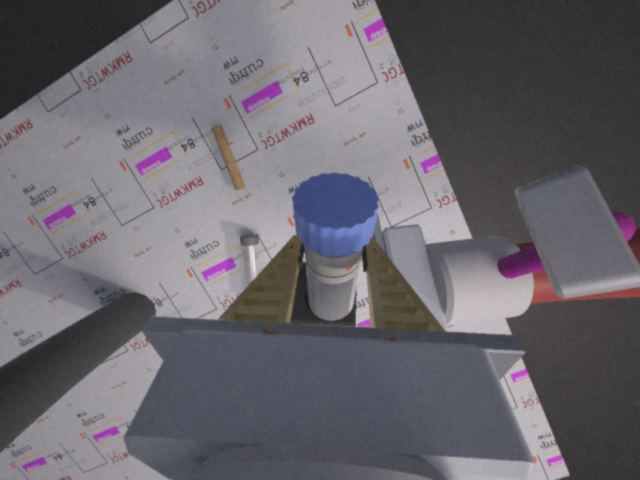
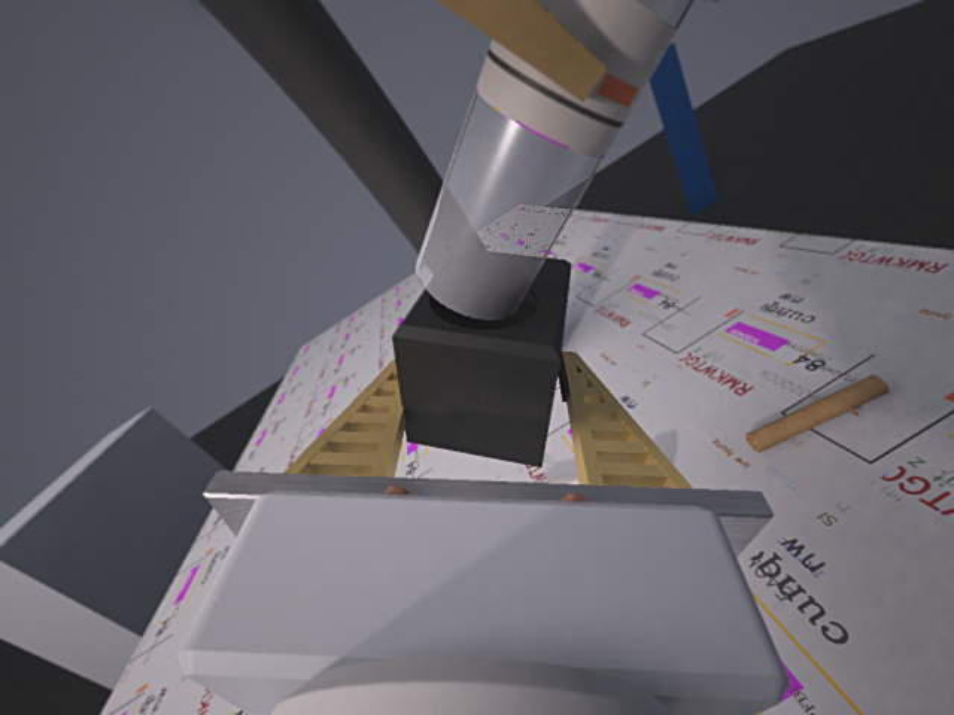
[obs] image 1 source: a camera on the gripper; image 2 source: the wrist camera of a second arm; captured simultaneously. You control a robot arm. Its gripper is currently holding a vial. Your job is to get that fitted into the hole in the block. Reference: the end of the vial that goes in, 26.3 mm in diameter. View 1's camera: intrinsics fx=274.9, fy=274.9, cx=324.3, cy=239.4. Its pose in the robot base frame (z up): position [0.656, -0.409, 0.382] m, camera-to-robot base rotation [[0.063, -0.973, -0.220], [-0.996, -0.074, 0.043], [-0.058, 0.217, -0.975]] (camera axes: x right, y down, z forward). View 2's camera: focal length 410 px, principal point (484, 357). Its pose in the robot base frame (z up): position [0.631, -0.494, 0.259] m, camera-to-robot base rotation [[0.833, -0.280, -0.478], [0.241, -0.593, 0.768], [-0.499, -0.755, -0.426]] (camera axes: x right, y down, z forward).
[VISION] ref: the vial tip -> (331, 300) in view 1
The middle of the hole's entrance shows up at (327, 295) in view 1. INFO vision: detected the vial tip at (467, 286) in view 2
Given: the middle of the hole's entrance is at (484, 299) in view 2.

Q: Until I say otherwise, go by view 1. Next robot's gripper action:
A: Swing the vial's back end 21.7 deg toward the bottom of the picture, pivoting on its tip. Move the vial 2.4 mm left and 3.8 mm toward the top of the picture. Then slide it straight in.
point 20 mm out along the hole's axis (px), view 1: (326, 289)
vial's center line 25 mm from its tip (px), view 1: (332, 276)
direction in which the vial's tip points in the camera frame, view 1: [0.00, 0.66, 0.75]
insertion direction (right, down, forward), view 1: [0.02, 0.34, 0.94]
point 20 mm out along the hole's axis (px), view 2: (485, 220)
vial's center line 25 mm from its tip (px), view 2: (511, 189)
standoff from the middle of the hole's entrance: 4.5 mm
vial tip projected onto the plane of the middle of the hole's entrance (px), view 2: (467, 302)
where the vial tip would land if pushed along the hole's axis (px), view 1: (330, 301)
